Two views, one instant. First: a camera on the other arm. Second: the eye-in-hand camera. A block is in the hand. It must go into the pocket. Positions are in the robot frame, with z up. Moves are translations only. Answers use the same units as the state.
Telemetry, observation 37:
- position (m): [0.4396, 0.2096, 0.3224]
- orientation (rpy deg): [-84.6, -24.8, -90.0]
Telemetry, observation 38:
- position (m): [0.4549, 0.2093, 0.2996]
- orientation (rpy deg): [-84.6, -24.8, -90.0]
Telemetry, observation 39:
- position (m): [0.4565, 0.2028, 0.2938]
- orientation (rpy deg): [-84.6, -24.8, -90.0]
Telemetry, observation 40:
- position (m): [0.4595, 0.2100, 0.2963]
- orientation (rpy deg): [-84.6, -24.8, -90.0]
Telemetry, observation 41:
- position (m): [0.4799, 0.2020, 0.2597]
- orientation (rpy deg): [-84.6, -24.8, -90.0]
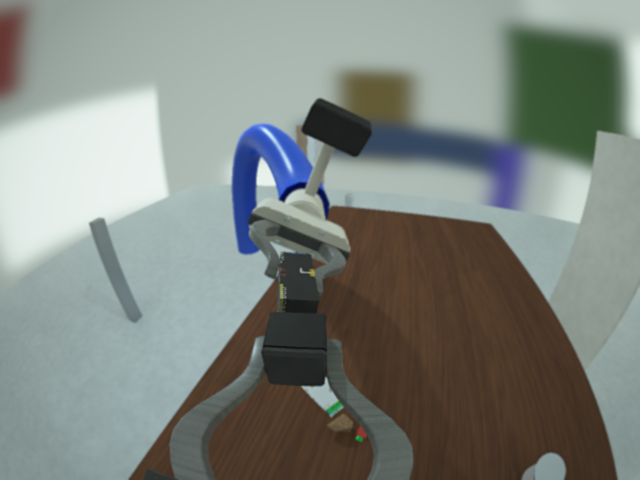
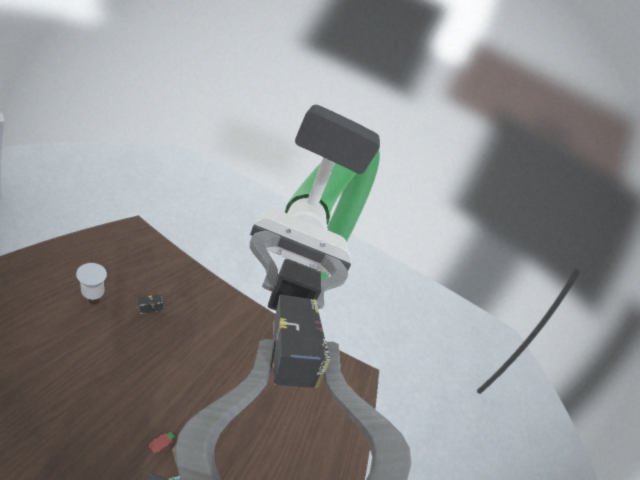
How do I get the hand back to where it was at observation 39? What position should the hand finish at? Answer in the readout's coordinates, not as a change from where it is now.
[0.4565, 0.2028, 0.2938]
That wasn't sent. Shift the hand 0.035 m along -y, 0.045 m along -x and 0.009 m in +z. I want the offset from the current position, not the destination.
[-0.0450, -0.0350, 0.0090]
